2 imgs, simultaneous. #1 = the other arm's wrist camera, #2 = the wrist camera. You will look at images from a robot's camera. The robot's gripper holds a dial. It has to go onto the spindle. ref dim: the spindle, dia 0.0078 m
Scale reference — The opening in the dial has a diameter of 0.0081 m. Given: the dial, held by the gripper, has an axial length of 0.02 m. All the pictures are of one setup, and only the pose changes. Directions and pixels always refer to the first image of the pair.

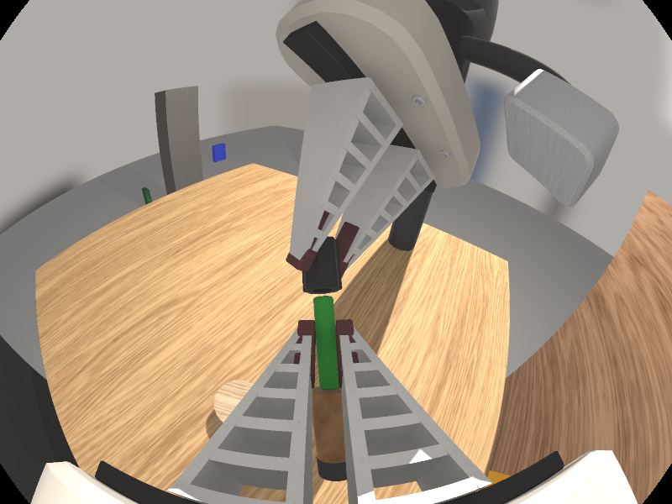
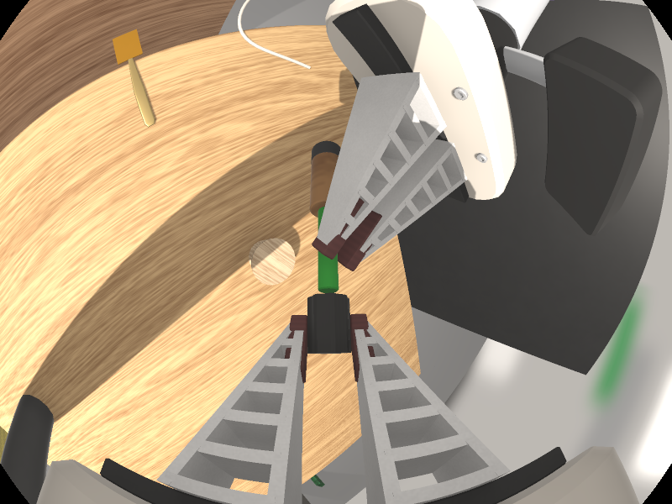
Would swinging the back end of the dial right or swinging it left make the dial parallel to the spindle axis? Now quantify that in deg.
0°
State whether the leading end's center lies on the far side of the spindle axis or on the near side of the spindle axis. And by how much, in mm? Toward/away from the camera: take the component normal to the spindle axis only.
0 mm
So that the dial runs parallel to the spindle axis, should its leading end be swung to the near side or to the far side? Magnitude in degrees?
0°
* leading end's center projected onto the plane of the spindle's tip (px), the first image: (323, 297)
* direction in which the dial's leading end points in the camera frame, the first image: [0.08, 0.94, -0.34]
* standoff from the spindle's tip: 3 mm

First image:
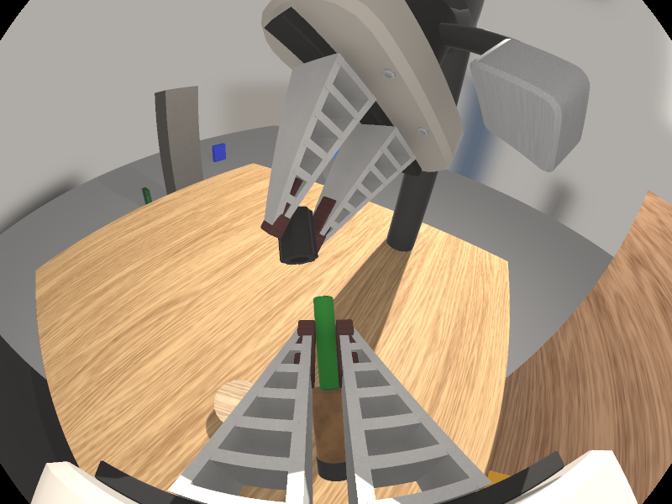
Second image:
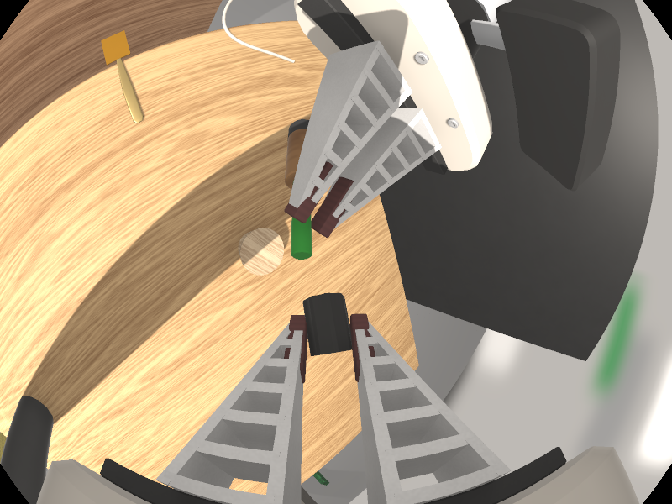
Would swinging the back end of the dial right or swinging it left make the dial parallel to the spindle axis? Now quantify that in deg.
right, 4°
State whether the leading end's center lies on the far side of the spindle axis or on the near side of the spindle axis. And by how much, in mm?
near side, 2 mm
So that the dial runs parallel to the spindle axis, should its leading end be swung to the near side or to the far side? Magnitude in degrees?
near side, 4°
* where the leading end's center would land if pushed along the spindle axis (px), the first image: (300, 297)
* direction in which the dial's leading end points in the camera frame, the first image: [0.15, 0.95, -0.27]
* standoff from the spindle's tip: 15 mm

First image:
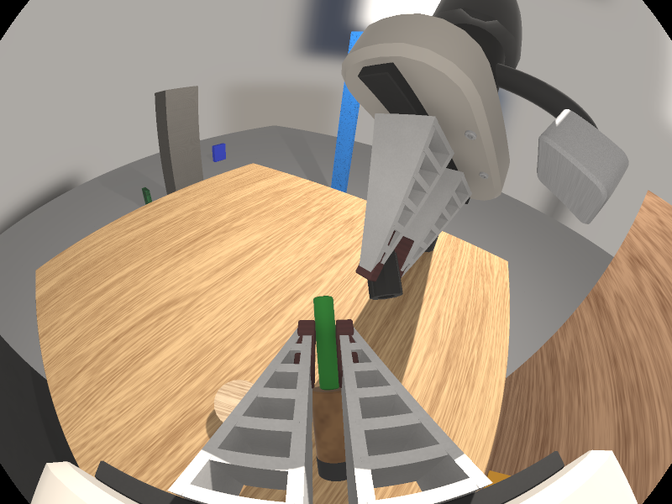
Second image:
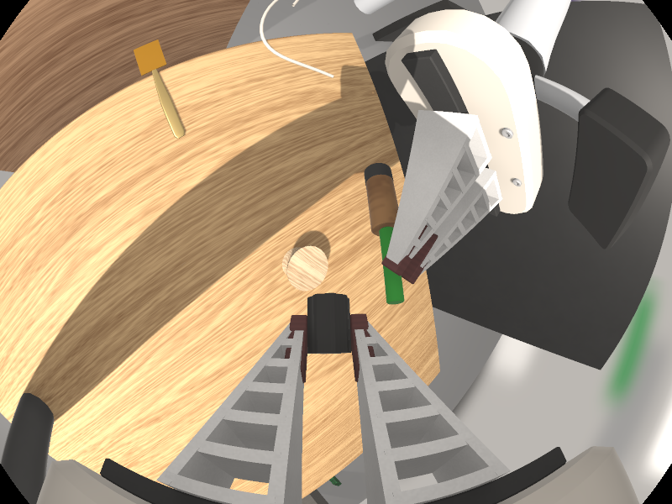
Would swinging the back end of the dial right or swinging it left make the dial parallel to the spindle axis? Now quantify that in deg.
0°
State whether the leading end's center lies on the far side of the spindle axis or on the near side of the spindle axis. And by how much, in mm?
far side, 17 mm
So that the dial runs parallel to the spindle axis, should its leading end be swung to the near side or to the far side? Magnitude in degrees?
0°
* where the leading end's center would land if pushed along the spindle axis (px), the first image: (386, 297)
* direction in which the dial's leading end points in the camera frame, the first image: [0.08, 0.94, -0.34]
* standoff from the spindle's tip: 0 mm

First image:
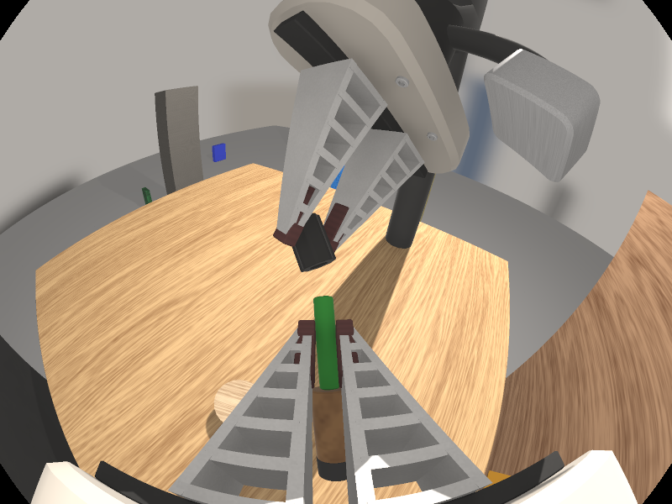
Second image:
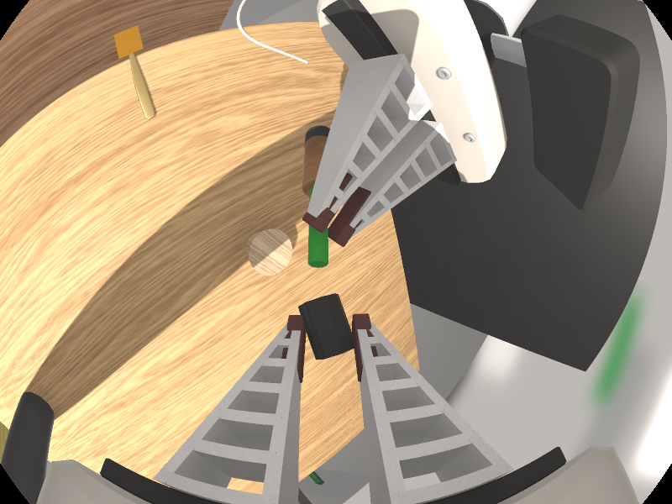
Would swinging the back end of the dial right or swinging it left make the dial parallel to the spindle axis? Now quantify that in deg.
right, 17°
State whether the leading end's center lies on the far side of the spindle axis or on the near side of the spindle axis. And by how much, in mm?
far side, 1 mm
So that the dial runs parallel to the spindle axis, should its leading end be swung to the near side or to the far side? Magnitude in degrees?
near side, 9°
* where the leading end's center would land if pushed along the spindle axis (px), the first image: (320, 297)
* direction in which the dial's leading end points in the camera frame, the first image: [0.36, 0.92, -0.16]
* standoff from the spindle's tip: 13 mm
